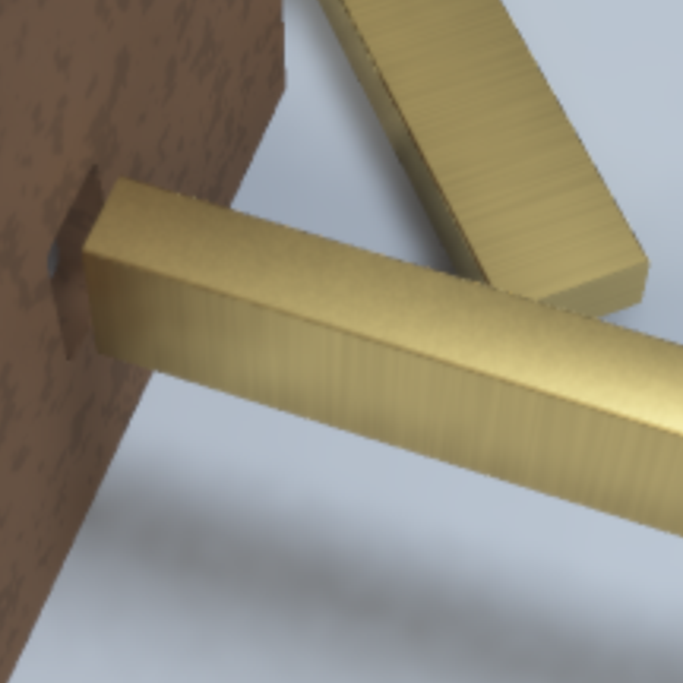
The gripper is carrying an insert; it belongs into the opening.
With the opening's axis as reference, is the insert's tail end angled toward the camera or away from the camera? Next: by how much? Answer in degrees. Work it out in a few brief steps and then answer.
If it were straight, the insert would be seen about 74° from end-on
It's seen about 74° from end-on
Its tail end leans 74 - 74 = 0°
Final answer: 0 deg

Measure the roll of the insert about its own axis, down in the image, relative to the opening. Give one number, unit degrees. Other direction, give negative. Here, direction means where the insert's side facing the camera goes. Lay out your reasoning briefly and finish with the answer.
Across its tip, its midline runs from (89, 304) to (127, 228)
Matched to the opening, that would run from (89, 305) to (127, 228)
So it's rolled about 1° up in the image
Final answer: -1

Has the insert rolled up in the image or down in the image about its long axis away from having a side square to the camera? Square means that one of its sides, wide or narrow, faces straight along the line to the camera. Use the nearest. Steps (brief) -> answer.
Across its tip, its midline runs from (89, 304) to (127, 228)
Square to the camera, that would run from (94, 312) to (123, 220)
So it's rolled about 30° up in the image
Final answer: up

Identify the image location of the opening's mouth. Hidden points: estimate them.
(82, 266)

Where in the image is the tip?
(108, 266)

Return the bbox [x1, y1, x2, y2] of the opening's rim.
[46, 161, 114, 366]

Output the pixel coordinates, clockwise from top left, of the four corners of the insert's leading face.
(120, 173), (133, 280), (96, 354), (81, 250)

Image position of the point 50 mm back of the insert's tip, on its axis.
(607, 420)

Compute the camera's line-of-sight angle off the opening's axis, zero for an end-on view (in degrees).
73 deg

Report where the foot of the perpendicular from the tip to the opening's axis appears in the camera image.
(105, 273)

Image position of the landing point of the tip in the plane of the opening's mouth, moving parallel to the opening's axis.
(85, 259)
